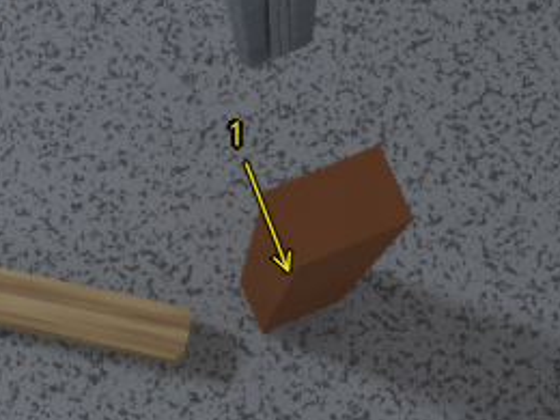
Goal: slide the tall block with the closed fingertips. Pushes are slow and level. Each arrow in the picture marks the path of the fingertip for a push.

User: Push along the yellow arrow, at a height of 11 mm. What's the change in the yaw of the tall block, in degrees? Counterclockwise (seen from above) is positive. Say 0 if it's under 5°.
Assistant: 0
